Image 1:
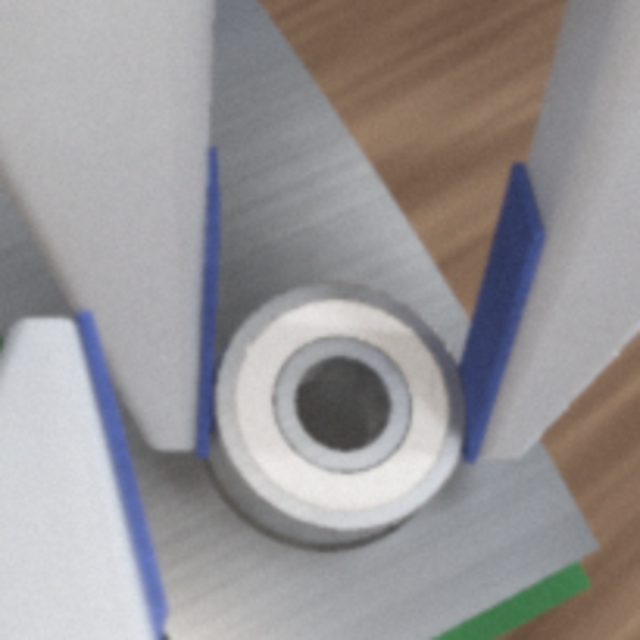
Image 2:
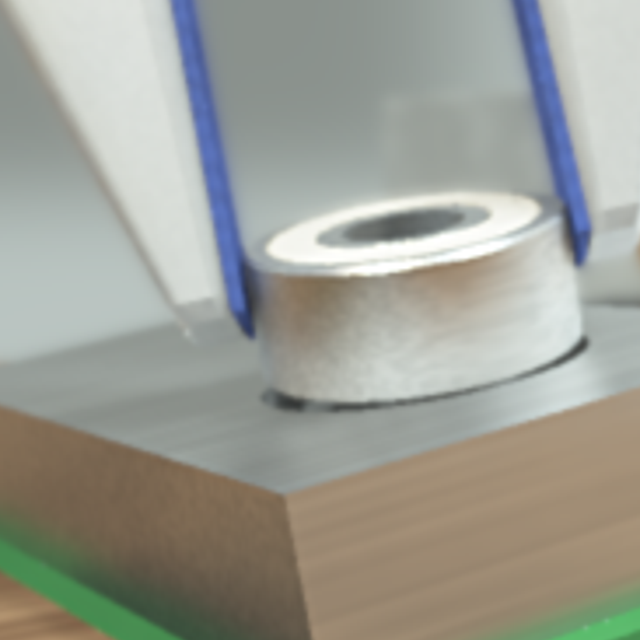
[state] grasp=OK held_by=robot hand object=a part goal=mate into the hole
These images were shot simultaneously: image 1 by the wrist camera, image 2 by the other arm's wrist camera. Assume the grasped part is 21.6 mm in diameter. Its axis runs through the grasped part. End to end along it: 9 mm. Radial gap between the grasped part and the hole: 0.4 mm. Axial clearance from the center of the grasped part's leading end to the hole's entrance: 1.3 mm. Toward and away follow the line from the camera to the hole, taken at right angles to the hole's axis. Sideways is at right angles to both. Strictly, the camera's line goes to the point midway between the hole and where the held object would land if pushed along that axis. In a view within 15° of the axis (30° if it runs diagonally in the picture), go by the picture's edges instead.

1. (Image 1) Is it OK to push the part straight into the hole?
No. Swing the part's rear end 4.2° left and 4.4° to the far side, pivoting on its leading end. Then push it straight in.
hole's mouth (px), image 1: (321, 431)
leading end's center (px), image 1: (323, 423)
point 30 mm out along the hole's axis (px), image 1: (390, 307)
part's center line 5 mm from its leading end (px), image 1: (334, 412)
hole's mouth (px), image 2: (423, 368)
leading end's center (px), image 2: (420, 348)
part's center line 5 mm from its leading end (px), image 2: (410, 277)
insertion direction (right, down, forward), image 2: [0.19, 0.96, 0.21]
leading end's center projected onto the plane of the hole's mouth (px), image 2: (423, 367)
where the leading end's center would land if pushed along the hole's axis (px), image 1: (321, 427)
